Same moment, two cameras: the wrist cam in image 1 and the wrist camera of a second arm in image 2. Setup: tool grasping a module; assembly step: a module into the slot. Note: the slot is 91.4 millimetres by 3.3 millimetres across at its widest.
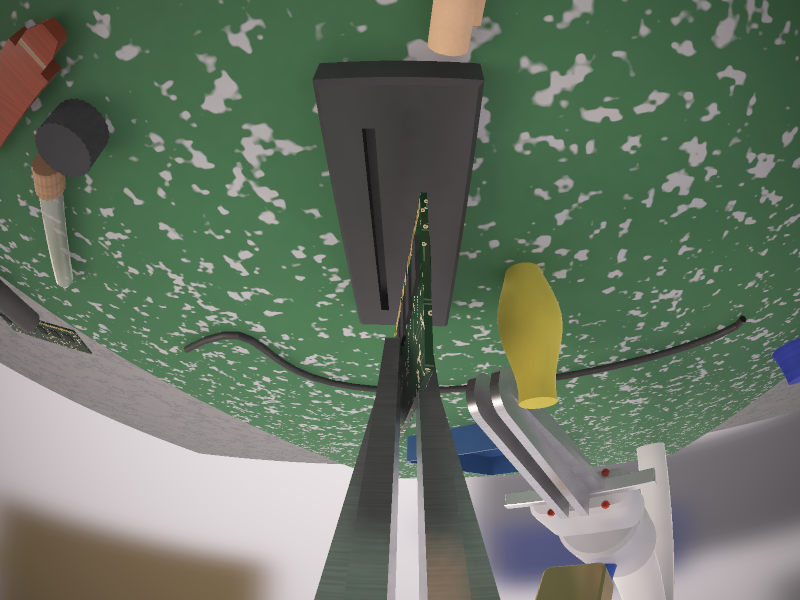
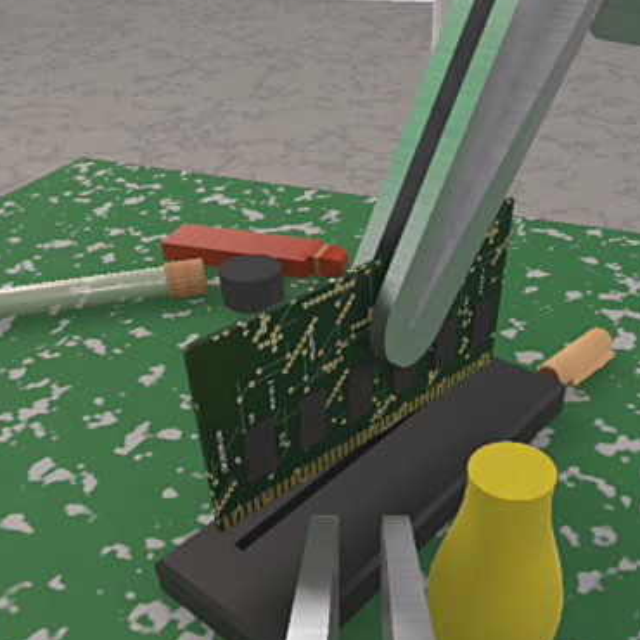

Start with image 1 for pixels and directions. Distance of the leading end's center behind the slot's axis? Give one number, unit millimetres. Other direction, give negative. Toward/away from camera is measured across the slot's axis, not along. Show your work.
Image 1: leading end at (404, 290), slot at (378, 241)
Image 2: leading end at (371, 435), slot at (364, 447)
Let g be the gap along the axis, d the offset away from image 1's camera, and s the offset to the right in image 1
s ≈ 9.6 mm
In image 1 it looks 15.0 mm out along the axis: 0.78 g + 0.63 d - 0.03 s = 15.0
In image 2 it looks 2.8 mm out along the axis: 0.77 g - 0.46 d - 0.45 s = 2.8
Solving: g = 13.6 mm, d = 7.4 mm
Final answer: 7.4
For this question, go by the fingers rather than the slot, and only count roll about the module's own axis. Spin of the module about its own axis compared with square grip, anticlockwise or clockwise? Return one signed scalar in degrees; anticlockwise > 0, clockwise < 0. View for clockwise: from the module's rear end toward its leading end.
-6
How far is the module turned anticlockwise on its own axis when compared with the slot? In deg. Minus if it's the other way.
-6
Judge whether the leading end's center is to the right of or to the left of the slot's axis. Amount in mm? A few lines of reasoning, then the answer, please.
Leading end at (404, 290), slot at (378, 241)
Gap along the axis ≈ 13.7 mm
Pushed straight in, it lands at (406, 256)
Its miss has a component of 28.4 px to the right
Scale that way ≈ 2.95 px/mm
Offset = 28.4 / 2.95 = 9.6 mm
Final answer: 9.6 mm right
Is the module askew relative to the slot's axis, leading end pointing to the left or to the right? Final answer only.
left
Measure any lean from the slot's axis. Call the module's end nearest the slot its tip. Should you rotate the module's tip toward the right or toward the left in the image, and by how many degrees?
Toward the right, 2°
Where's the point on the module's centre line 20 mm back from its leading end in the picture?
(404, 345)
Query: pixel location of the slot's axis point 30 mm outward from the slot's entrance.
(371, 321)
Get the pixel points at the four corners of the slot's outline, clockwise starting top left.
(362, 130), (375, 130), (389, 309), (381, 309)
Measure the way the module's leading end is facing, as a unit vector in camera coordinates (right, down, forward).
[0.01, -0.86, 0.52]
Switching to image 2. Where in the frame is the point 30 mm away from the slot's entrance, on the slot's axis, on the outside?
(362, 351)
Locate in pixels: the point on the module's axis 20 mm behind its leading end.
(372, 367)
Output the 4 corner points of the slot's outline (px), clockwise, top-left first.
(235, 542), (455, 369), (464, 373), (245, 549)
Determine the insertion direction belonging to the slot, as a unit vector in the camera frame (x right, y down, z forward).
[0.04, 0.76, 0.64]
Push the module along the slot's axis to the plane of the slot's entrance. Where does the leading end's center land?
(372, 477)
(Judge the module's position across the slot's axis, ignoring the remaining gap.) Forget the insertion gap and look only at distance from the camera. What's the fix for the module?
Move it away from the camera.
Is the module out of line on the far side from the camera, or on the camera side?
On the camera side, 12.0 mm.
